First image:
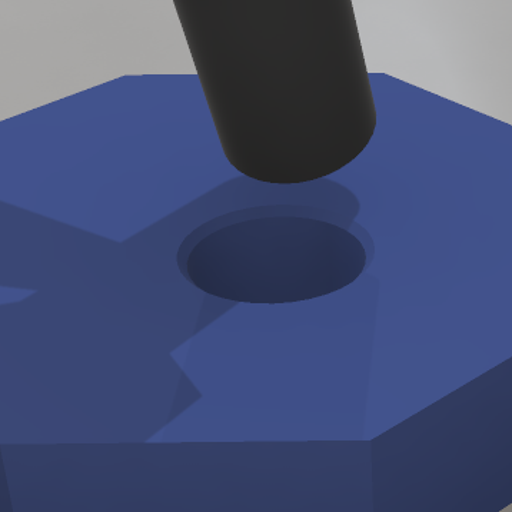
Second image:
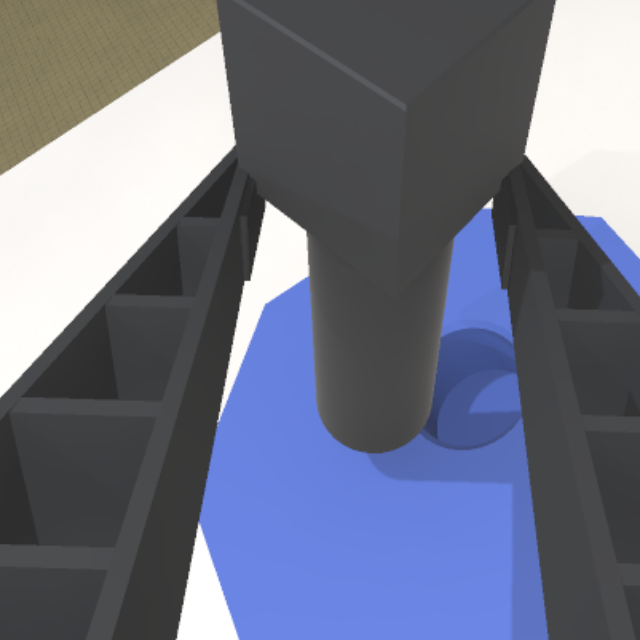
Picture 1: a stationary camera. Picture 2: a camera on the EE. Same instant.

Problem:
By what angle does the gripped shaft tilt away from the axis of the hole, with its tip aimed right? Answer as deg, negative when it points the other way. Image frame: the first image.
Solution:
9

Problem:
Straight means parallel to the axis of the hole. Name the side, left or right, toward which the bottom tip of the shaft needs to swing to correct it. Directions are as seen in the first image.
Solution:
left

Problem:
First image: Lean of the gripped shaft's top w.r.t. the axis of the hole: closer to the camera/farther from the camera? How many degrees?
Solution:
closer, 17 degrees

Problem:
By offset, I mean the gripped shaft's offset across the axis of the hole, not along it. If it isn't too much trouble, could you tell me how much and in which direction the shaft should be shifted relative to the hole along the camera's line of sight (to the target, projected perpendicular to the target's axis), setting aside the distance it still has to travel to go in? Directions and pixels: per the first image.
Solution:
19 mm toward the camera

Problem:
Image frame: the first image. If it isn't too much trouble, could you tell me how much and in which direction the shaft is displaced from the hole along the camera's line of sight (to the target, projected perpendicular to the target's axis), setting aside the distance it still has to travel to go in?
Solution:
19 mm away from the camera

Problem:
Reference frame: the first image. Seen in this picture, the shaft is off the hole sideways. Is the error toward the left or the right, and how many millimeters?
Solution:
Toward the right, 5 mm

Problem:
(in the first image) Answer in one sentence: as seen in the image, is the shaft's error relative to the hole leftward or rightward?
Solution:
Its error is rightward.

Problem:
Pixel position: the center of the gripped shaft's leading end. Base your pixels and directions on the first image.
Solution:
(298, 125)

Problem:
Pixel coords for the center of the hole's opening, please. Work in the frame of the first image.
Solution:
(276, 251)

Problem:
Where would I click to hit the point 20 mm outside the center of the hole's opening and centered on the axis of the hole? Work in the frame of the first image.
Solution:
(268, 138)

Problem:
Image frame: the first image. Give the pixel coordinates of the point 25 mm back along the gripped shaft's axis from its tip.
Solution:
(265, 7)

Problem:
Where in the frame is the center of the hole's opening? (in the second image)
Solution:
(466, 381)

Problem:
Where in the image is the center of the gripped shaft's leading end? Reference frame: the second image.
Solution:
(374, 395)

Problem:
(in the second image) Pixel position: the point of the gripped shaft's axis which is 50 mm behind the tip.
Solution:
(378, 274)

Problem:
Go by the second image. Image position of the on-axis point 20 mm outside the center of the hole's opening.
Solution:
(443, 344)

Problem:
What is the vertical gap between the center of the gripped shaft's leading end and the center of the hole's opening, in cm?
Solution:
1.3 cm

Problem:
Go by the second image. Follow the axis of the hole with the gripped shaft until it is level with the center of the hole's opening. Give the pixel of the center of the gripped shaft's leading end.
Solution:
(391, 417)

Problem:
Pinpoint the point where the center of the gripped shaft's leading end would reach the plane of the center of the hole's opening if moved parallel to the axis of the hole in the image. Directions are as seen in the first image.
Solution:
(302, 195)

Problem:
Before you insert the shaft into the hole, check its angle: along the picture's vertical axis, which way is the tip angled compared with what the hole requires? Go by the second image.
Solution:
Down

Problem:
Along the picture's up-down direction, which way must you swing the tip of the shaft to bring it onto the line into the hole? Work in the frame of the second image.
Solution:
Upward
